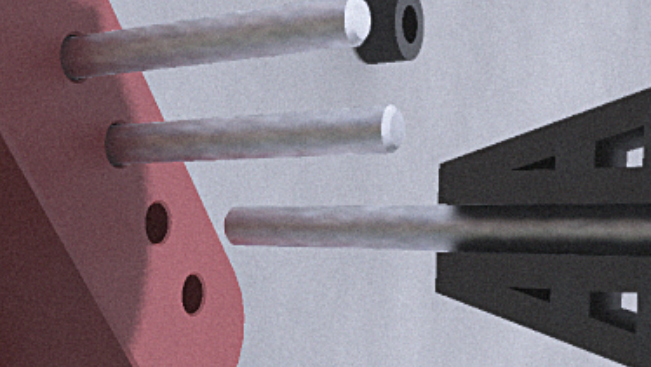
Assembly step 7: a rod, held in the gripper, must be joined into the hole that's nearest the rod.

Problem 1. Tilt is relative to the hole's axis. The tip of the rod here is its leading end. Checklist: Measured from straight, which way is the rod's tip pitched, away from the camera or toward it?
The tip is pitched 6° away from the camera.

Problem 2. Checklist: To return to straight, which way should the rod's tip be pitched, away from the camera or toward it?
The tip should be pitched 6° toward the camera.

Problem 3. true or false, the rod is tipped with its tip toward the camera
false

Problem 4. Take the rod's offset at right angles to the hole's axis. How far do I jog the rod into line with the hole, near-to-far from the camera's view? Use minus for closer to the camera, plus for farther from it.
-3 mm
